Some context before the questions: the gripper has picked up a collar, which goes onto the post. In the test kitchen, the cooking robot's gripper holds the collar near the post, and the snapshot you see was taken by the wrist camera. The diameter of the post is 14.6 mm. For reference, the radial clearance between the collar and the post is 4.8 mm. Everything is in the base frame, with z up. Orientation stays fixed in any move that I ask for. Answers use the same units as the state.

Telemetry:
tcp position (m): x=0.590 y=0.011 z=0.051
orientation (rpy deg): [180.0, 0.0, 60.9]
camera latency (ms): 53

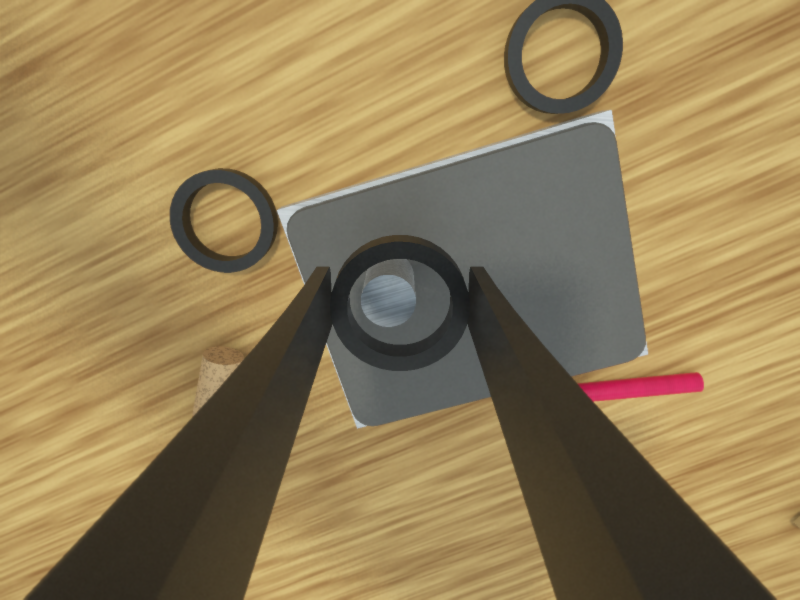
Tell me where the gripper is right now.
x=0.590 y=0.011 z=0.051
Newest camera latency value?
53 ms
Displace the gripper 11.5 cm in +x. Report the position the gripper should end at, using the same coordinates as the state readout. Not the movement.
x=0.705 y=0.011 z=0.051
